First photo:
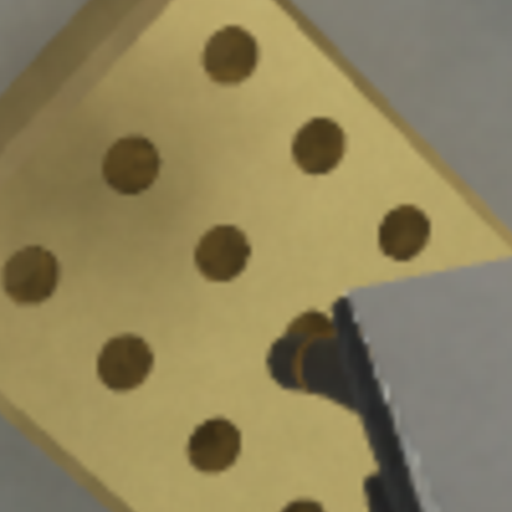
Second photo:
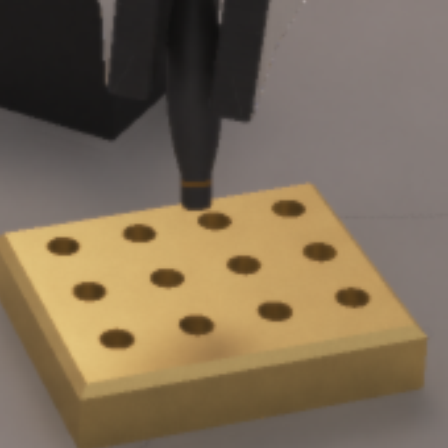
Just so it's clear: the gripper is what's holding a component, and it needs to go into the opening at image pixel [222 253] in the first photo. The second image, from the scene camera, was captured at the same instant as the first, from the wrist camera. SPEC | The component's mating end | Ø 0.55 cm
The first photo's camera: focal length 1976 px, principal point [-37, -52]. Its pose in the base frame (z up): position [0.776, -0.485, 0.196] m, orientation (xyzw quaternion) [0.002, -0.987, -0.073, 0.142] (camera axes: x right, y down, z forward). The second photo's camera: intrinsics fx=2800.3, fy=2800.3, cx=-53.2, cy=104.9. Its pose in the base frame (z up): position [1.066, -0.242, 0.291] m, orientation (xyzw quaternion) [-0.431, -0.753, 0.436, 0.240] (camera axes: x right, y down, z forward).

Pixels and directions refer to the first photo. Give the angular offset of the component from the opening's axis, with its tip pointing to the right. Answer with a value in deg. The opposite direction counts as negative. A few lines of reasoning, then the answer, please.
Tip at [285, 360]
10 mm back along its center line: [360, 371]
If it were straight, that would be at [332, 397]
The difference has a component of 30.9 px to the right
At about 9.92 px/mm, that's 30.9 / 9.92 = 3.1 mm
Its tail end leans asin(3.1 / 10) = 18° that way, so its tip points to the left
Answer: -18

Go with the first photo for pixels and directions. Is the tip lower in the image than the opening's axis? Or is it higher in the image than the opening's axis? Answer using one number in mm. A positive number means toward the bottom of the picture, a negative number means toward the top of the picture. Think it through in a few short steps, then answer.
Tip at [285, 360], opening at [222, 253]
Gap along the axis ≈ 16.8 mm
Pushed straight in, it lands at [215, 305]
Its miss has a component of 50.9 px toward the bottom of the picture
Scale that way ≈ 9.23 px/mm
Offset = 50.9 / 9.23 = 5.5 mm
Answer: +5.5
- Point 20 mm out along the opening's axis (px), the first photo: [308, 315]
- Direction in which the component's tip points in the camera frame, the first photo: [-0.56, 0.07, 0.83]
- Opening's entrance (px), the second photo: [167, 278]
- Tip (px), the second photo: [196, 208]
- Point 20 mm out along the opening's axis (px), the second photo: [170, 182]
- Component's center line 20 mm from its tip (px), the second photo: [194, 94]
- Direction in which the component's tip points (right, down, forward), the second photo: [0.03, 0.99, 0.15]
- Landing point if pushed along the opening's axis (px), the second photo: [193, 288]

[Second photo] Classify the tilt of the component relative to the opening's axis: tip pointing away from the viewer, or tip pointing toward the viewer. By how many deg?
21° toward

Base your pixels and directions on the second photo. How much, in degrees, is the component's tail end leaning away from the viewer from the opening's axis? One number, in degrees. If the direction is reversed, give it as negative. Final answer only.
+21

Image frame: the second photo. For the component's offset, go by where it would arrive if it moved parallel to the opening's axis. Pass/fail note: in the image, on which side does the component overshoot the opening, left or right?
Right

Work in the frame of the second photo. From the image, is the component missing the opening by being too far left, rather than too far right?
No

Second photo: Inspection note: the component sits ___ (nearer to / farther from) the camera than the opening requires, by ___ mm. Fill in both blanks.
Nearer to, 2.9 mm
